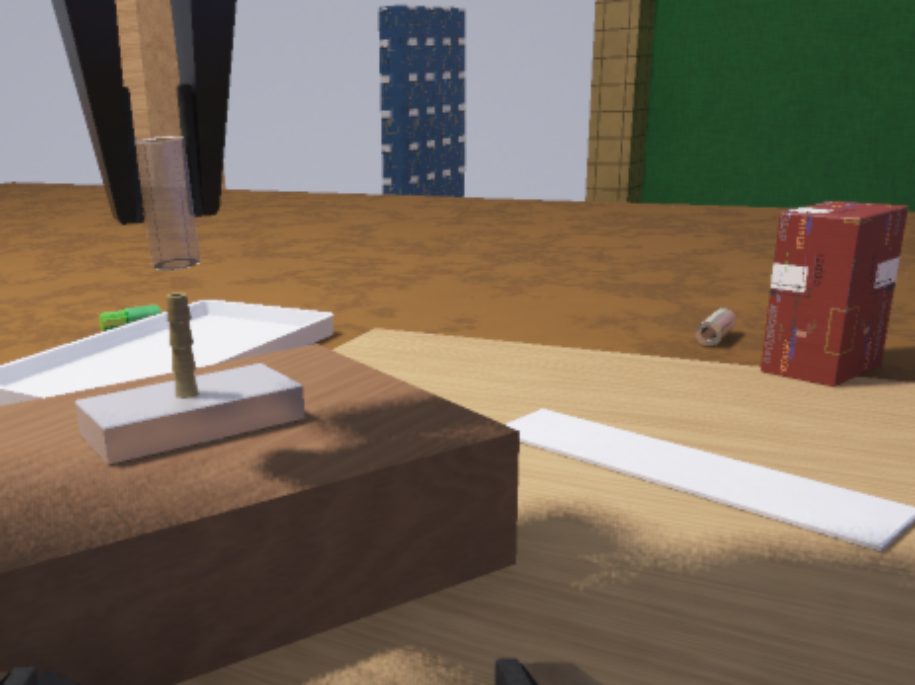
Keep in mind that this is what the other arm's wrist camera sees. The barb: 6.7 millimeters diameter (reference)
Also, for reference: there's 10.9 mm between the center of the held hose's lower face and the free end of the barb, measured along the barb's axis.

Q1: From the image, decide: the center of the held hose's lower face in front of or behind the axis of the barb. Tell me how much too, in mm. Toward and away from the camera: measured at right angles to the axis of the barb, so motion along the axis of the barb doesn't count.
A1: Can't tell exactly from this view: probably between 23.0 mm in front and 12.0 mm in front. A closer look or another angle would help.

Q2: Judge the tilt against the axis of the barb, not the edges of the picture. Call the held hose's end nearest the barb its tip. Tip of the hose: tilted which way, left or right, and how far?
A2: 2.3° to the right

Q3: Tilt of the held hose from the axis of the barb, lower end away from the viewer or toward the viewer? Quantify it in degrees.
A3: away, 3.2°

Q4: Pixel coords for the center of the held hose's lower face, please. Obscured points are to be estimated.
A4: (176, 264)

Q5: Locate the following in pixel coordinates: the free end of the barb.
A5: (176, 295)

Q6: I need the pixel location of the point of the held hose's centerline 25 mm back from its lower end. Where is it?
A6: (161, 158)

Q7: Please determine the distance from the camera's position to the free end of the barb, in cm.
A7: 24.9 cm

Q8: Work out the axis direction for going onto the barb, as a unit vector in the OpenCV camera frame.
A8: [0.05, 0.94, 0.35]

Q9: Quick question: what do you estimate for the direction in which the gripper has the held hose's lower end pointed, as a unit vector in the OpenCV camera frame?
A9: [0.08, 0.91, 0.41]

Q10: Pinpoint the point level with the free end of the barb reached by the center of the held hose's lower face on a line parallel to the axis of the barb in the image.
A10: (180, 307)
